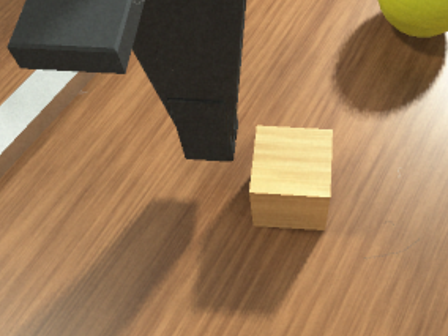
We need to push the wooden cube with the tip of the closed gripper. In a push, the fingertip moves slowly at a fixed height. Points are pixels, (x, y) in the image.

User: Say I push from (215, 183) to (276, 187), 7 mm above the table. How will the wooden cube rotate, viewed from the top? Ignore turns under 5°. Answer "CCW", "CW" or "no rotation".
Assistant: no rotation
